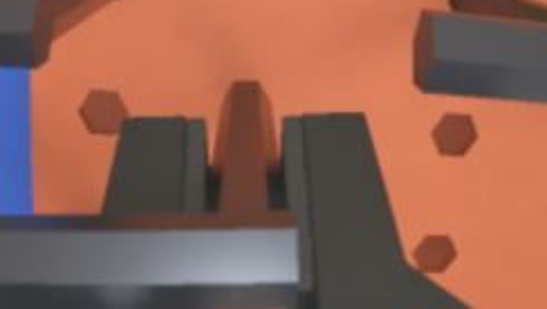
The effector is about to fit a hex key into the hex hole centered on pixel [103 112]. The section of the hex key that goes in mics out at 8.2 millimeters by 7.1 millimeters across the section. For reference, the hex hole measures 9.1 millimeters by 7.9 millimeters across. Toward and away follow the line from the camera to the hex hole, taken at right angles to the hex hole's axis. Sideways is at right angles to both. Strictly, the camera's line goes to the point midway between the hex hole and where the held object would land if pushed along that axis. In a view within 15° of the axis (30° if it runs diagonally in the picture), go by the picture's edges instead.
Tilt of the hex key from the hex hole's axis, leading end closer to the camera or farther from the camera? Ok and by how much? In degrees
Farther, 2.3°

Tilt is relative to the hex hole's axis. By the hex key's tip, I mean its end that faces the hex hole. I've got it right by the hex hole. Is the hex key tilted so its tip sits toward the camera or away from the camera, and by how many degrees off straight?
Tip away from the camera, 2.3°

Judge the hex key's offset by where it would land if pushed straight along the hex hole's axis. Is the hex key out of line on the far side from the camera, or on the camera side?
On the camera side, 9.9 mm.

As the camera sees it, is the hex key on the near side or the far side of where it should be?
the near side

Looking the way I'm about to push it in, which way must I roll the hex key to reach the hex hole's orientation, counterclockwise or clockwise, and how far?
Clockwise, 5.0°.

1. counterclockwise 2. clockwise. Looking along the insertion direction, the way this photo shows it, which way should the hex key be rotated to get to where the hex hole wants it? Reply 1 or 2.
2

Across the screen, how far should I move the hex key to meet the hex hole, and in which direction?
22.3 mm to the left

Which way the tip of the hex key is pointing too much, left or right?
It points too much to the right.

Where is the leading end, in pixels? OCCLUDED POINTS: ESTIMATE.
[246, 101]

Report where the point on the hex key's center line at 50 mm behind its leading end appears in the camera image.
[245, 200]

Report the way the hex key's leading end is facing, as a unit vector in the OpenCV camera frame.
[-0.04, -0.28, 0.96]

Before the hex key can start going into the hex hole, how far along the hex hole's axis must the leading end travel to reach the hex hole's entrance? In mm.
0.3 mm

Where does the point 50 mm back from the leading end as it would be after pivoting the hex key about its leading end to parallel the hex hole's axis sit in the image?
[251, 221]

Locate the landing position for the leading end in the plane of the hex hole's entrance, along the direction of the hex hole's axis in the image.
[246, 100]
